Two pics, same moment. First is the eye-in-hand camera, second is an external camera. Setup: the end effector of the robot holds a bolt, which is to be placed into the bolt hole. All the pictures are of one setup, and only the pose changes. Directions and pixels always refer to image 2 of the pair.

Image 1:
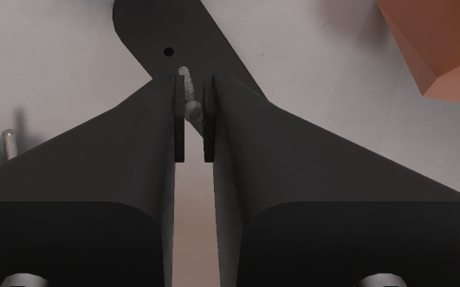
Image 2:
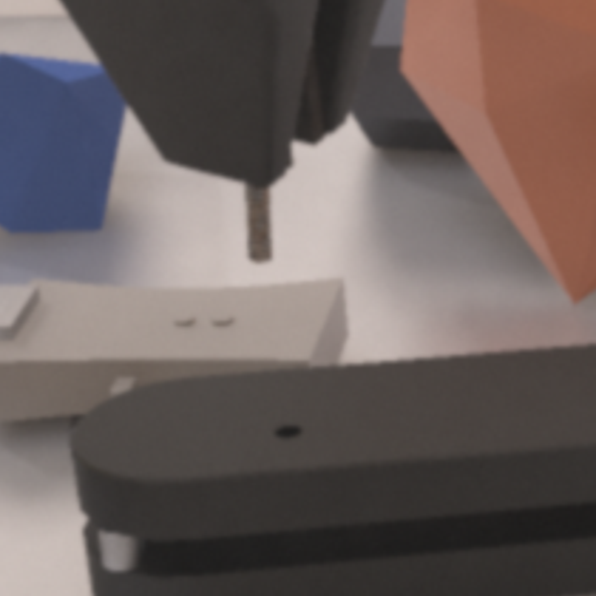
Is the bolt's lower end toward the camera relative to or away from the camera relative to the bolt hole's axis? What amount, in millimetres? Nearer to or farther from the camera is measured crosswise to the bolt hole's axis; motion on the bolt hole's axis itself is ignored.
away, 2.8 mm

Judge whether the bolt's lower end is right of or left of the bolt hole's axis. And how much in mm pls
left, 1.1 mm
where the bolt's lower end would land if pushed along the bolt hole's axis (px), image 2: [277, 422]

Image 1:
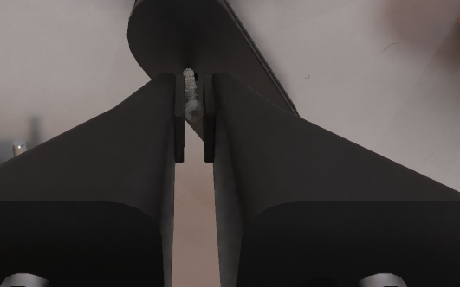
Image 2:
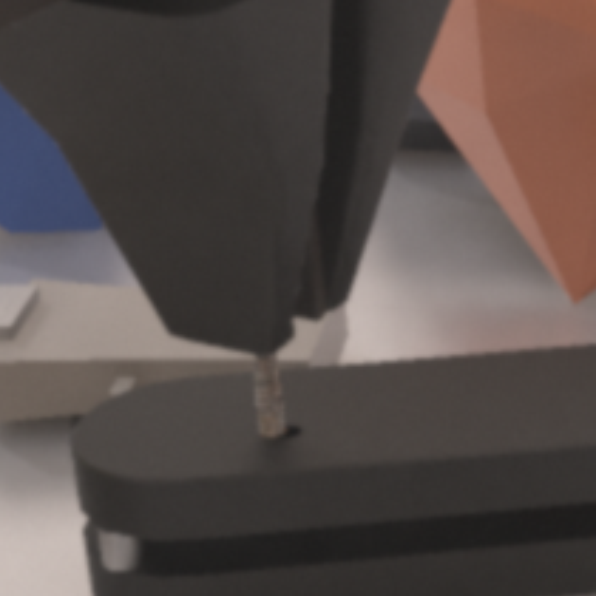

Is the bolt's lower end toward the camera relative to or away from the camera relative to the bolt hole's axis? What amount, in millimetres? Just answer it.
0.0 mm

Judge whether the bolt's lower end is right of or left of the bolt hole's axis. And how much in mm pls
left, 1.9 mm
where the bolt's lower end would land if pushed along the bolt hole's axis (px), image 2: [272, 433]

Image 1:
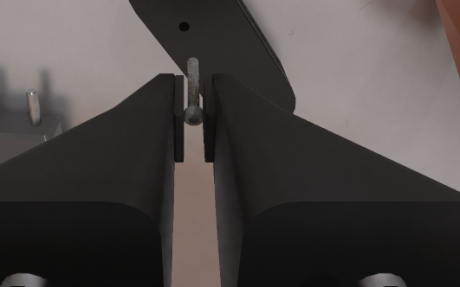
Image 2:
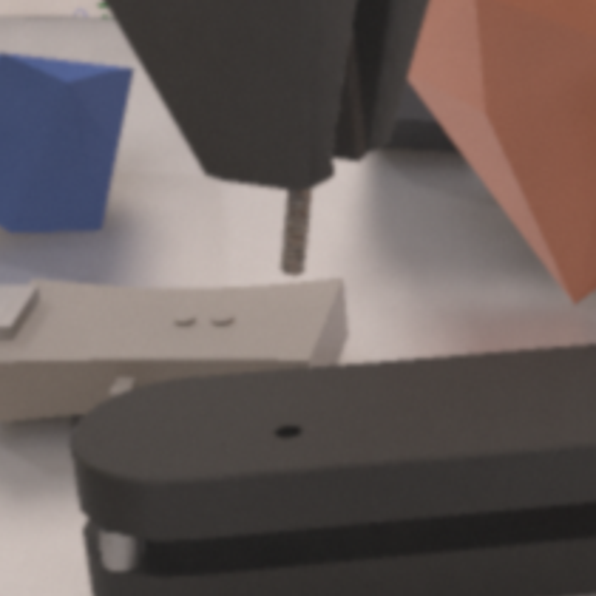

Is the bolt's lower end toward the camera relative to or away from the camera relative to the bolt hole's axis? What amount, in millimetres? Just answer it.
away, 1.4 mm

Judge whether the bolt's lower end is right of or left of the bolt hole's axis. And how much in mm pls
right, 2.4 mm
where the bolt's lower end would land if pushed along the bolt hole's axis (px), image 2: [308, 424]

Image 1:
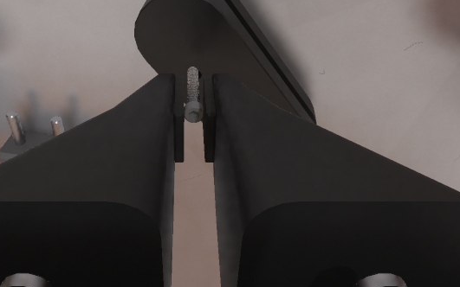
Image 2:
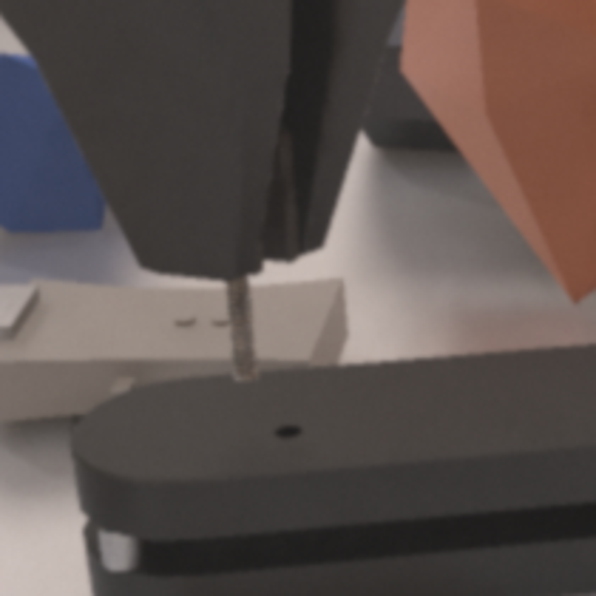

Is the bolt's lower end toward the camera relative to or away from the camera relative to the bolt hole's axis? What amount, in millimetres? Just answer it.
away, 3.4 mm

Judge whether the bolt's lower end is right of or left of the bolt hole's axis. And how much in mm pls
left, 4.3 mm
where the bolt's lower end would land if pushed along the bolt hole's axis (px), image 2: [250, 423]

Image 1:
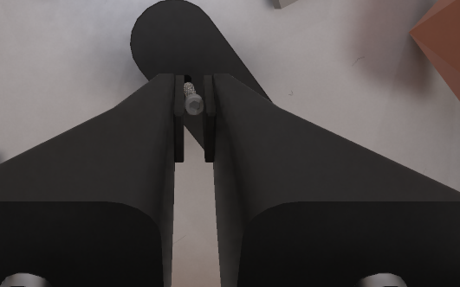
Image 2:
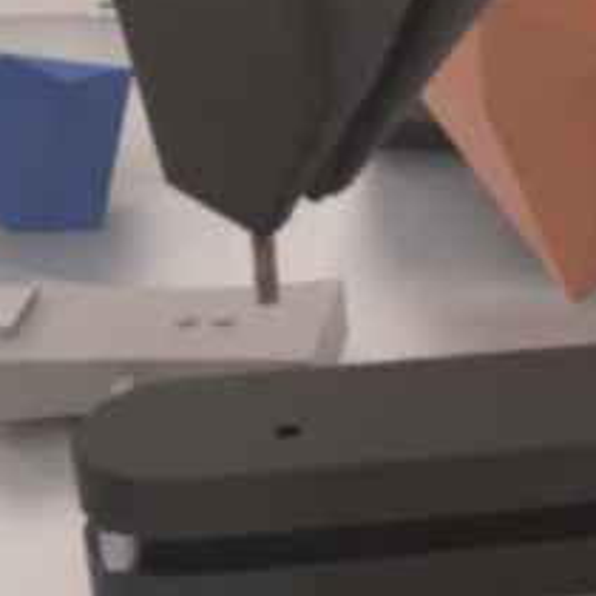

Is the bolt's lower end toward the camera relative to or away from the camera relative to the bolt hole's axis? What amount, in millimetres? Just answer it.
away, 0.7 mm

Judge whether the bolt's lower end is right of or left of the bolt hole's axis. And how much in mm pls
left, 0.8 mm
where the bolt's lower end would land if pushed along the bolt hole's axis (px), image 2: [281, 429]

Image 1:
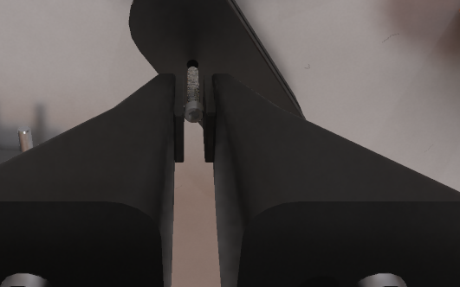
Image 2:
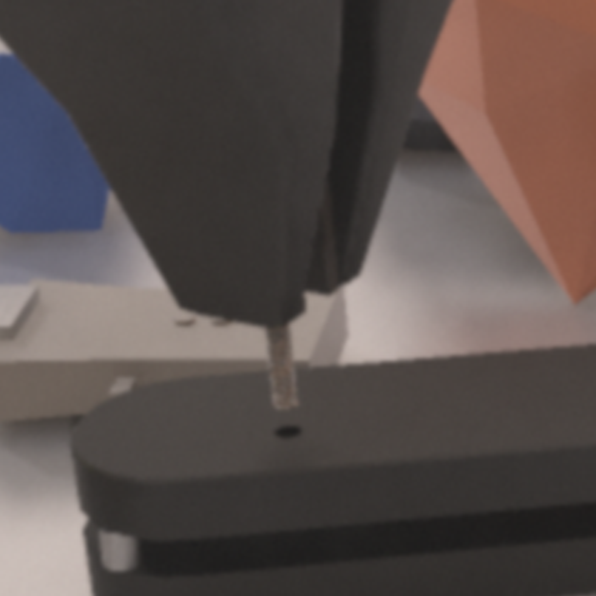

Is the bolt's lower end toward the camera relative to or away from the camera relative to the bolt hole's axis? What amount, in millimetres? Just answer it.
0.0 mm

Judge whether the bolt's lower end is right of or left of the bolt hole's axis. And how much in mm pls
0.0 mm
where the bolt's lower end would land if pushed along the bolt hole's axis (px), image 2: [288, 431]
